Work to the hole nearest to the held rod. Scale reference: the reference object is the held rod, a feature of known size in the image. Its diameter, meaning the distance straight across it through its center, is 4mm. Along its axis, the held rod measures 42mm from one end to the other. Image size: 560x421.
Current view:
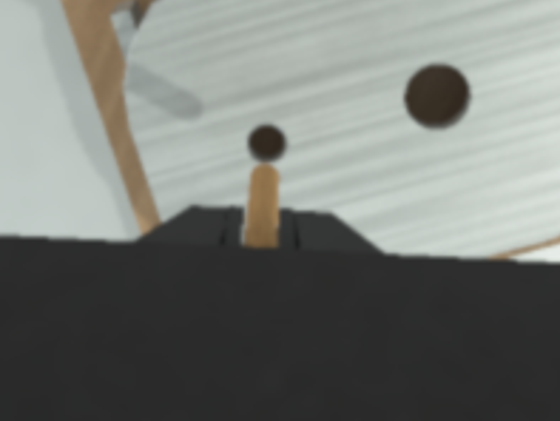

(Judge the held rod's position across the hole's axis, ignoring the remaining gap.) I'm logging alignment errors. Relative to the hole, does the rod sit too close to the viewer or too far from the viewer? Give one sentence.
It sits too far from the viewer.

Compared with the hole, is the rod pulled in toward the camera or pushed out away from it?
Pushed out

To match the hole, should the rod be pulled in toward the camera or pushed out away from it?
Pulled in
